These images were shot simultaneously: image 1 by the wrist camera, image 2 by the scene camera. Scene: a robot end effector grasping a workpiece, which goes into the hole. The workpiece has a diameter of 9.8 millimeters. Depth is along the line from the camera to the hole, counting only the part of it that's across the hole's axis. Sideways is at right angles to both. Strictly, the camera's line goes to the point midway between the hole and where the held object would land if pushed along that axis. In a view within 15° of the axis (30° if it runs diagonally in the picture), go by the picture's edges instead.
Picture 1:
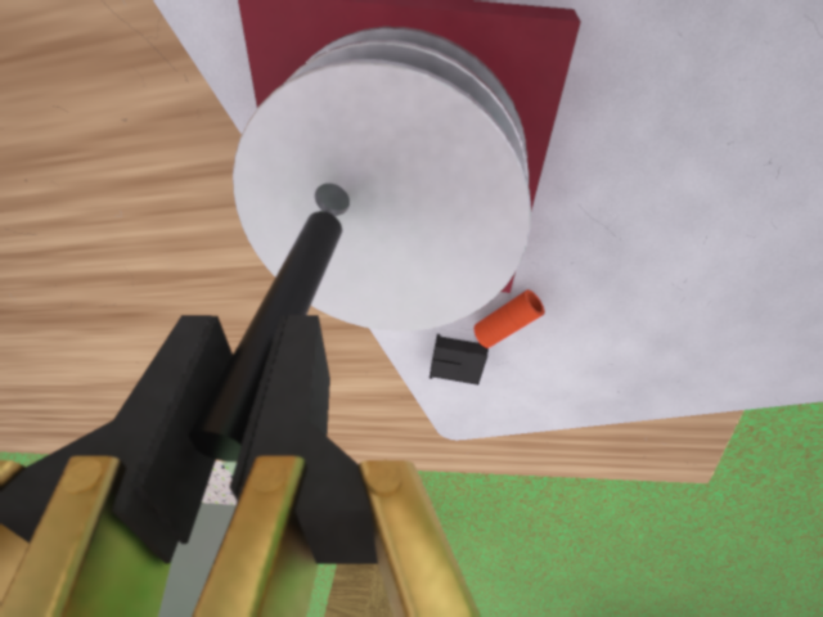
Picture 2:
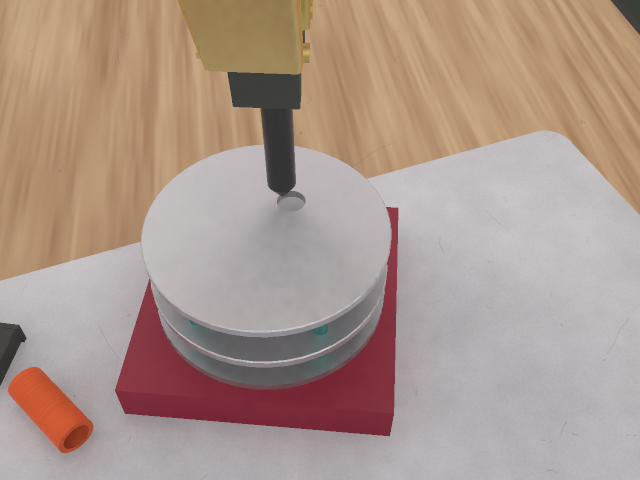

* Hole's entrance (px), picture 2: (291, 201)
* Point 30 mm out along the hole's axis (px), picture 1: (296, 264)
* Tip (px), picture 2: (282, 194)
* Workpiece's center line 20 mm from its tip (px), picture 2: (279, 151)

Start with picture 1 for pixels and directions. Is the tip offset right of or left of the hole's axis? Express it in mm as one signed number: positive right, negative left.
+1.5

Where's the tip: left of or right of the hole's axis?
Right
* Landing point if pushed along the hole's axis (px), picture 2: (282, 200)
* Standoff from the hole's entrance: 3.2 mm
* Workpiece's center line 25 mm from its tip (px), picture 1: (302, 271)
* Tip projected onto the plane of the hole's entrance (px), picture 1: (333, 209)
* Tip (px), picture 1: (330, 215)

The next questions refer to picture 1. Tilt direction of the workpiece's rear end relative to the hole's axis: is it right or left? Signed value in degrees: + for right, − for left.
+0.9

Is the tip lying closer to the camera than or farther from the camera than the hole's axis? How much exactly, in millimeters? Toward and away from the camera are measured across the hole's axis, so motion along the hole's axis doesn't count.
2.5 mm farther

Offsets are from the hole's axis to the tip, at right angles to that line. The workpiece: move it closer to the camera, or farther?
Closer
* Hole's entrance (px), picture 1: (332, 199)
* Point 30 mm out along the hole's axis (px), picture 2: (289, 135)
